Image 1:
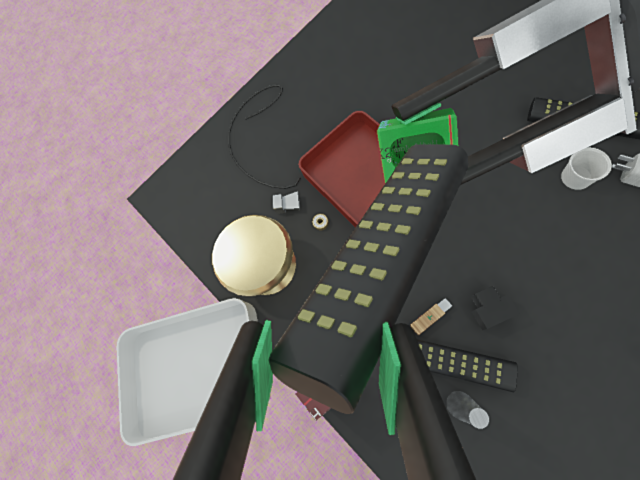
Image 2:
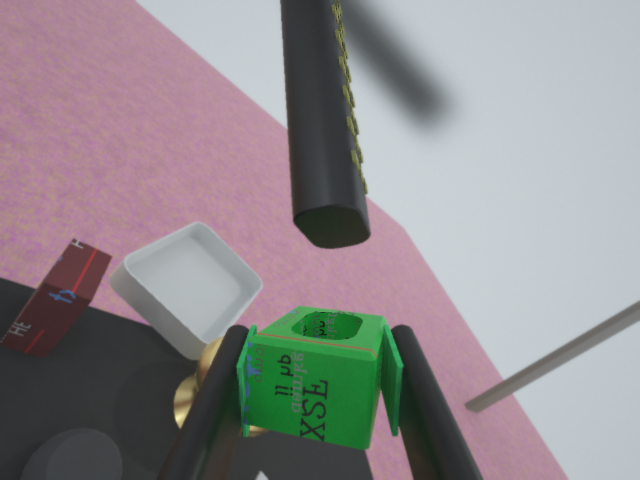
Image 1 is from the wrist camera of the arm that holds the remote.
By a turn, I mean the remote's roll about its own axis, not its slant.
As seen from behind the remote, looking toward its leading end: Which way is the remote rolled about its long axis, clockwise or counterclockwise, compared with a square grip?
counterclockwise
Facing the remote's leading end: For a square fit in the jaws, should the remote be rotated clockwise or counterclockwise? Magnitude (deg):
counterclockwise, 19°
